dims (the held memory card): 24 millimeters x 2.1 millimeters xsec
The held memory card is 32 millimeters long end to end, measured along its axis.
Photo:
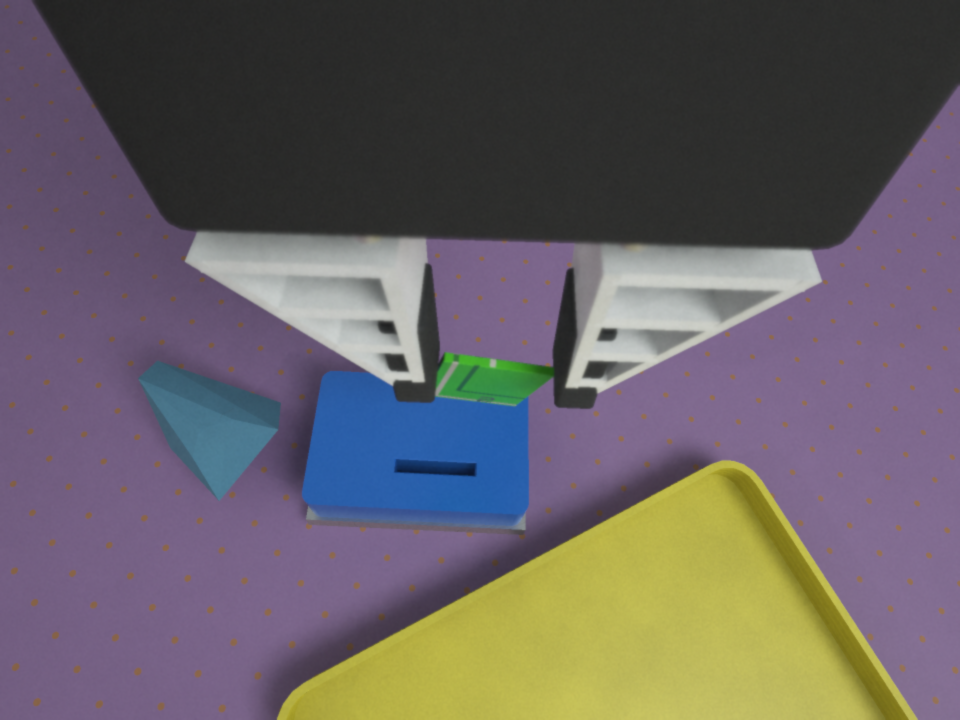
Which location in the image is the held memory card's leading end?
(470, 397)
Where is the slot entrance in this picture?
(435, 467)
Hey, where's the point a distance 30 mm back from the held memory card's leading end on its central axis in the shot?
(498, 366)
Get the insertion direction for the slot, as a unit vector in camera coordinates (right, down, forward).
[-0.07, 0.46, 0.88]
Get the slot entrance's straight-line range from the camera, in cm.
19.6 cm
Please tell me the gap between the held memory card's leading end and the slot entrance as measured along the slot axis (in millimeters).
45.5 mm
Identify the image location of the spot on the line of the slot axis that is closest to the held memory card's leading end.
(435, 412)
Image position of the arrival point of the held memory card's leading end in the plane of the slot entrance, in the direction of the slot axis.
(463, 454)
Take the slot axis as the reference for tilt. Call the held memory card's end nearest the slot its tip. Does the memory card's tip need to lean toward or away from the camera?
It needs to lean toward the camera.
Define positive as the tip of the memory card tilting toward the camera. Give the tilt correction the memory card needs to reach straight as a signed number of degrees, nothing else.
10.8
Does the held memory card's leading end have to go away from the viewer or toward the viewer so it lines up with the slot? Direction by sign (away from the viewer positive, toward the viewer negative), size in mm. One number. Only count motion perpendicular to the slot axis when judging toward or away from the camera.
-5.1
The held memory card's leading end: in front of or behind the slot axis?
Behind
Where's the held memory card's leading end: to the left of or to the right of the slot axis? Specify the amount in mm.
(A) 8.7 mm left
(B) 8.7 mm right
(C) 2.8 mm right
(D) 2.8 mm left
B
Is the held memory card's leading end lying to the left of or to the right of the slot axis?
Right
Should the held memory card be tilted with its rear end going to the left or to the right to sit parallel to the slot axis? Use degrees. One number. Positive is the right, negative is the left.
-8.9
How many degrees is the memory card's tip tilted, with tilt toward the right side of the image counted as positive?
-8.9°
